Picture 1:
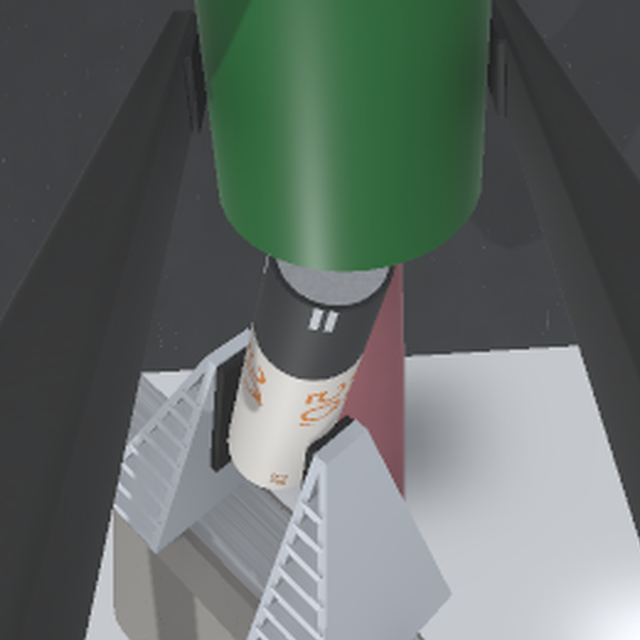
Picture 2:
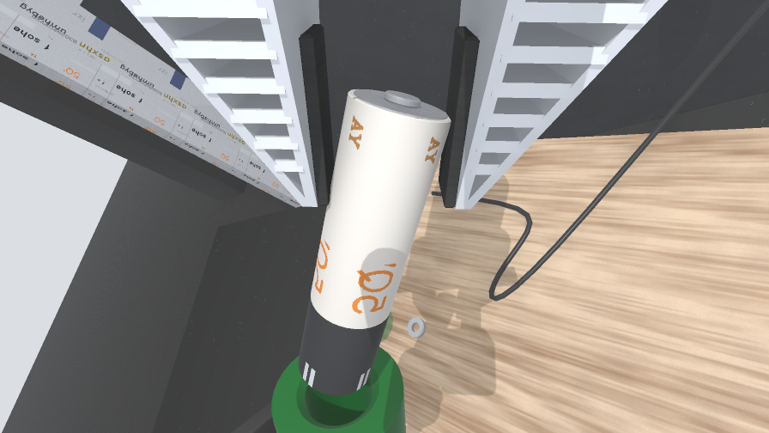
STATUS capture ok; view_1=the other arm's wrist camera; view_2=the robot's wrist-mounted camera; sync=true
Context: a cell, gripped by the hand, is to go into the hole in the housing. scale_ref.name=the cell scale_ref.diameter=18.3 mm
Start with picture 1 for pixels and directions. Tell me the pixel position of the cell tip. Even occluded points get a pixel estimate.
(333, 252)
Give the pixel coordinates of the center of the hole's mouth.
(350, 176)
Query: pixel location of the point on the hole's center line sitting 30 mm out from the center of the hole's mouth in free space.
(356, 325)
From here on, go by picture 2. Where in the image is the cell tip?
(335, 363)
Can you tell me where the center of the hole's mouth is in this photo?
(338, 387)
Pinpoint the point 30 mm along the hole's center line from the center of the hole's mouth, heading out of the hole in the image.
(323, 304)
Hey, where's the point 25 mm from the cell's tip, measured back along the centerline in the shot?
(354, 285)
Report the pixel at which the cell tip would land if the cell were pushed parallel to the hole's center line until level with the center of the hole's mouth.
(341, 397)
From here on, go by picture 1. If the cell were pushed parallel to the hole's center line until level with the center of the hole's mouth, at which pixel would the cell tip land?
(329, 183)
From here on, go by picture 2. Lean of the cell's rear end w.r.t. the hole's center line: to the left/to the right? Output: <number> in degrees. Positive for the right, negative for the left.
16.6
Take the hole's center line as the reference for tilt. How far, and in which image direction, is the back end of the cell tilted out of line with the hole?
16.6° to the right
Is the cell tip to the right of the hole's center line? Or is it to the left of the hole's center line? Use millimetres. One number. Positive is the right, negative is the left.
0.3
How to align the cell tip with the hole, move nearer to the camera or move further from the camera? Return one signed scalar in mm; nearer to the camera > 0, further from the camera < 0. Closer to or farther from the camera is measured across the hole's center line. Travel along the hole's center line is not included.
-3.1
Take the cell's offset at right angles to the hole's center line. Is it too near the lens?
Yes
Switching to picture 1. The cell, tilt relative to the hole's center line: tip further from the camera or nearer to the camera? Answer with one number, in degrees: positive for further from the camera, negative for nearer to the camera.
-13.0
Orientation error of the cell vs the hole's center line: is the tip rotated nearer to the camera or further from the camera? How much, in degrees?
13.0 deg nearer
